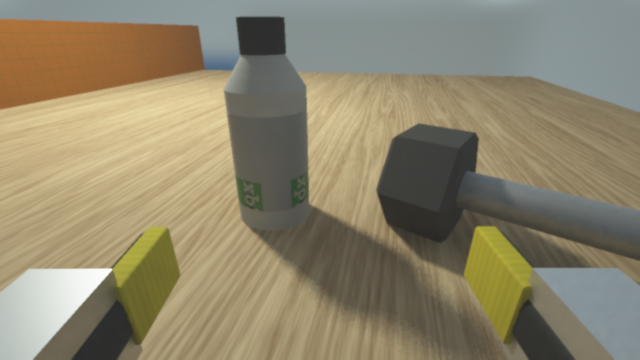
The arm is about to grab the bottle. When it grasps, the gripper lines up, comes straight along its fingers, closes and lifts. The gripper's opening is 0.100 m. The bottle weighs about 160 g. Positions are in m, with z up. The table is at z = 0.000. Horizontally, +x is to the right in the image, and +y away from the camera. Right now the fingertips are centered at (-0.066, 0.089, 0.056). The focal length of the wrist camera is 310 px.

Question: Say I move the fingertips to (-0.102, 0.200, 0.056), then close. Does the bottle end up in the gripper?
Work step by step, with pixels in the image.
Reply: Open fingertips: (192, 145) and (342, 145)
Their height above the table: 0.056 m
Way in: clear.
The fingers overlap it by 0.018 m from their tips.
Width at the pads: 0.048 m
Once gripped, the pads press on it about 20° from head-on.
Weight: about 160 g
Center of mass: (270, 141)
The pads can hold that.
Answer: Yes
